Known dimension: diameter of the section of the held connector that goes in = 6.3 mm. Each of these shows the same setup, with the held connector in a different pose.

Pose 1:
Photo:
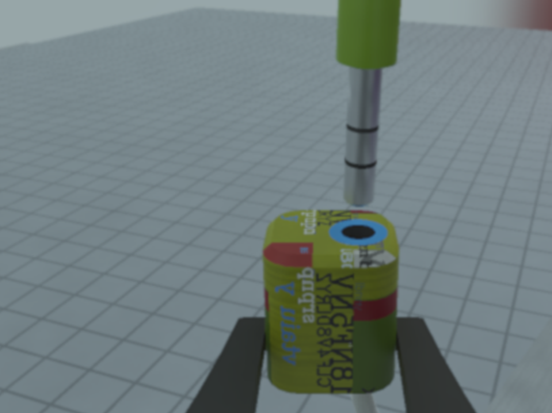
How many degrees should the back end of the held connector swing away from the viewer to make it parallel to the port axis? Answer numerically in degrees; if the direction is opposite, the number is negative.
5

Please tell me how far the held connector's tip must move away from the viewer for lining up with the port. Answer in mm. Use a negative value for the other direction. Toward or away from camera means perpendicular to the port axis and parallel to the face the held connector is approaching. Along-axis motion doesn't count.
-0.3

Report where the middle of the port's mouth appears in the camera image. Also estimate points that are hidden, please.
[358, 232]

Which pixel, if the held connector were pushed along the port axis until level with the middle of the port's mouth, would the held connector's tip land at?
[358, 231]

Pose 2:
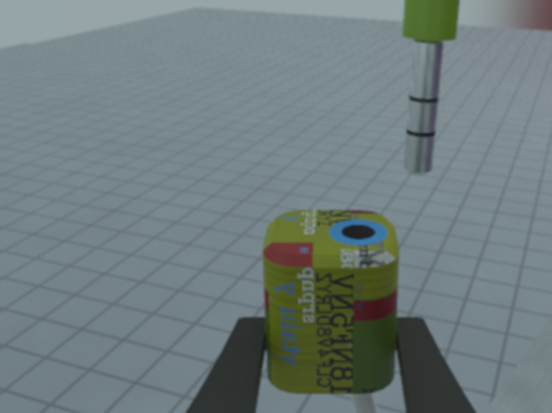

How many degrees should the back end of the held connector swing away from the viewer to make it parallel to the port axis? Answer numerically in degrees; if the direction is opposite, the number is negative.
-3

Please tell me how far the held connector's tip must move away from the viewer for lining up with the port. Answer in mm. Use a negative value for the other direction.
-16.0

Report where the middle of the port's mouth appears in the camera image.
[358, 232]

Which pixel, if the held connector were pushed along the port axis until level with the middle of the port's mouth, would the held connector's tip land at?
[416, 203]

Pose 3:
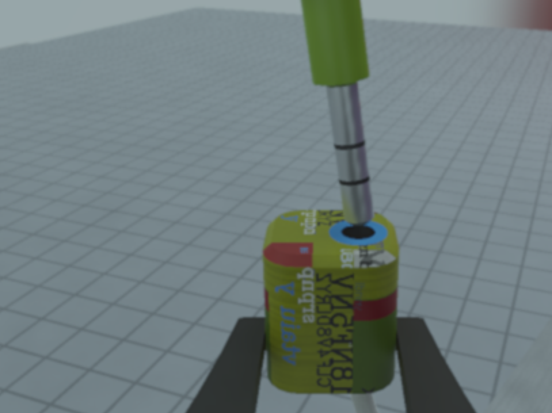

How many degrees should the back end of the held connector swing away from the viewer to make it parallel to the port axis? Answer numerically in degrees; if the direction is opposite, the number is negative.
-4

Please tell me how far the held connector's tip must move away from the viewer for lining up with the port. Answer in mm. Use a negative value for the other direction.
-1.4

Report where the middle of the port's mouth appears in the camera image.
[358, 232]

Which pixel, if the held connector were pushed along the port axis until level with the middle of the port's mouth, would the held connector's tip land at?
[359, 229]

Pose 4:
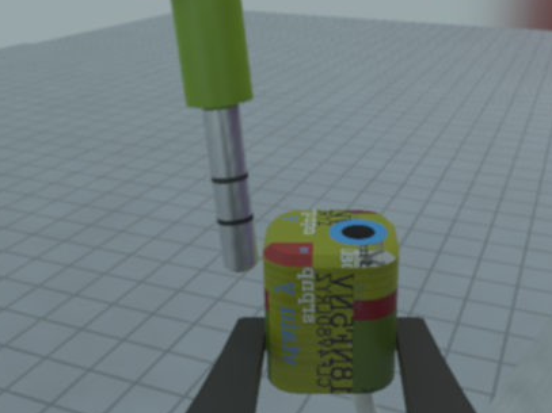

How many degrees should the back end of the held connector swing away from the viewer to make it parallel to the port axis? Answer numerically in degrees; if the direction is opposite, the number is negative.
-6

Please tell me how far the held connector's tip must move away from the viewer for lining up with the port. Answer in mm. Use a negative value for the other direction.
18.7

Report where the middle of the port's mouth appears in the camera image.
[358, 232]

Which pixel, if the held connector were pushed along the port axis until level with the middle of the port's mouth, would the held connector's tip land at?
[242, 280]

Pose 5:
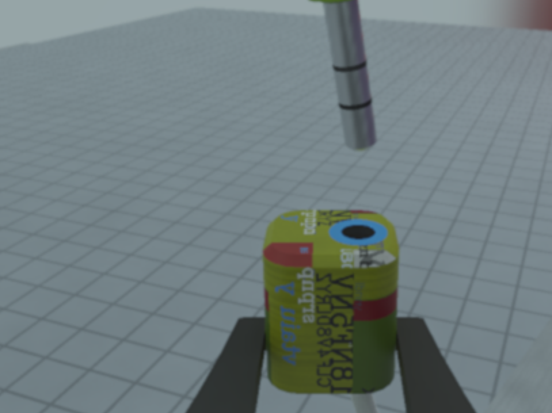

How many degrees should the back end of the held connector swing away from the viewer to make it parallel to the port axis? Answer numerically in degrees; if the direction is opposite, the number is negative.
7

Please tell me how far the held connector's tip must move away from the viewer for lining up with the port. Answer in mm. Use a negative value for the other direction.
1.7

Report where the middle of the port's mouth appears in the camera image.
[358, 232]

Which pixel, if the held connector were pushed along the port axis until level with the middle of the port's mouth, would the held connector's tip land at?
[360, 235]

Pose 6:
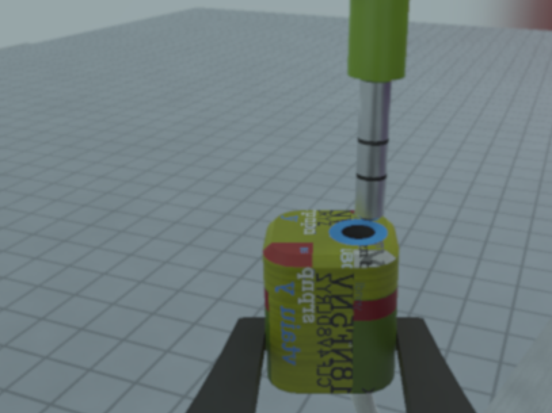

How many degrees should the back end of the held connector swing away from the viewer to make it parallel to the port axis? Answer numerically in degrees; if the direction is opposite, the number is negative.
-1

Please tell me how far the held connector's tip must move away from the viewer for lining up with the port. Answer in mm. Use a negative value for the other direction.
-2.5

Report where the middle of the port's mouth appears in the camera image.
[358, 232]

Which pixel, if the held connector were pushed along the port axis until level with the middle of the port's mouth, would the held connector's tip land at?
[369, 227]

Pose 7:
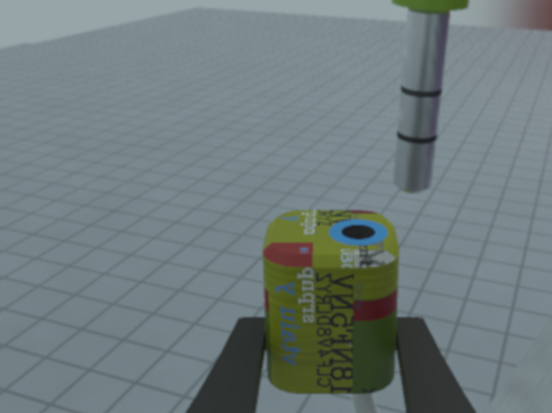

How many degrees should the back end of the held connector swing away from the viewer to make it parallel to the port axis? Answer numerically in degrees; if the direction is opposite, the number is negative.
2

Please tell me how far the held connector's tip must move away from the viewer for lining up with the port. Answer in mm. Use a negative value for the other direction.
22.6

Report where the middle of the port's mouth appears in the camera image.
[358, 232]

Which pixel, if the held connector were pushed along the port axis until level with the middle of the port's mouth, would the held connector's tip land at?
[407, 290]

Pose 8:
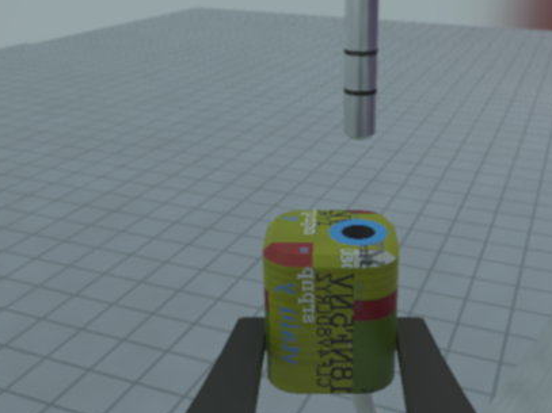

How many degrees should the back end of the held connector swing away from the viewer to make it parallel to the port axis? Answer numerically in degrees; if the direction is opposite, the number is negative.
0

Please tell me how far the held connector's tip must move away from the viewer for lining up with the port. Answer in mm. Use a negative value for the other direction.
0.0

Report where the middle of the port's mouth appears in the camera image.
[358, 232]

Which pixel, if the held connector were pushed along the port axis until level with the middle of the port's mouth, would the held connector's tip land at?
[358, 232]
